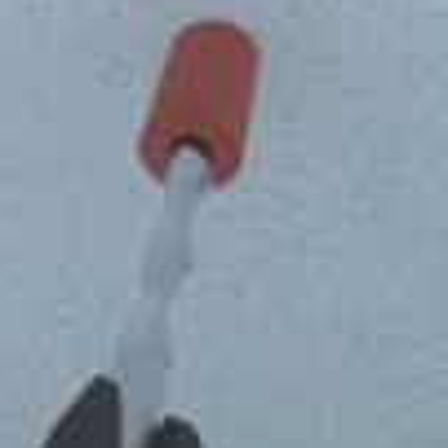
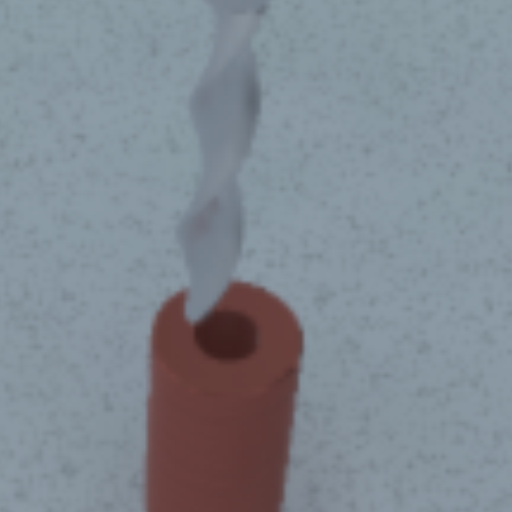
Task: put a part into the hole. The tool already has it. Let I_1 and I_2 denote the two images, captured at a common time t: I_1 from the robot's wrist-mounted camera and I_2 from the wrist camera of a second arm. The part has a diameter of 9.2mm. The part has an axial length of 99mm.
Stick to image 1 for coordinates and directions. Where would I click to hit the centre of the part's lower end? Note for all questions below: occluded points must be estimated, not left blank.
[195, 163]
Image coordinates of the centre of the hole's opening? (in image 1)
[190, 153]
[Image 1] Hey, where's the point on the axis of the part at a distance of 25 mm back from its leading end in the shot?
[173, 246]
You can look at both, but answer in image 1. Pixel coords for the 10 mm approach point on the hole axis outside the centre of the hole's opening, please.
[182, 182]
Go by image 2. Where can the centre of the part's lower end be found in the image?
[201, 300]
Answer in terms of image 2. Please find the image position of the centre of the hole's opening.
[227, 335]
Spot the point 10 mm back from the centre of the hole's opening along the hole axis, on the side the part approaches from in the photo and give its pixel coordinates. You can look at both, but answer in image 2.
[231, 287]
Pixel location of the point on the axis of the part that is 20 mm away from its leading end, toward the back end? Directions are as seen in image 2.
[213, 197]
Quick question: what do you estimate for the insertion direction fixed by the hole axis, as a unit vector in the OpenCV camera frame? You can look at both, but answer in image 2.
[0.03, 0.66, 0.75]
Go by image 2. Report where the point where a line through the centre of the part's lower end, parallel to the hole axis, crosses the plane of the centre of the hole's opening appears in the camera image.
[199, 336]
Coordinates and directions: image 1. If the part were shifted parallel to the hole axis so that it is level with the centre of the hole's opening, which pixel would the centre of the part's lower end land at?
[201, 141]
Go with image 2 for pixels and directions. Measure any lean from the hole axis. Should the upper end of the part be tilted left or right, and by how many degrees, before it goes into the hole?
Left, 2 degrees
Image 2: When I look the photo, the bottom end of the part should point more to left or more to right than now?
right
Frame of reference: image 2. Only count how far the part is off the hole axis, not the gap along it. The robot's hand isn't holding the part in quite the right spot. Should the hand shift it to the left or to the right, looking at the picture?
It should shift it to the right.
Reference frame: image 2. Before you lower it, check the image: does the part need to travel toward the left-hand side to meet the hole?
No
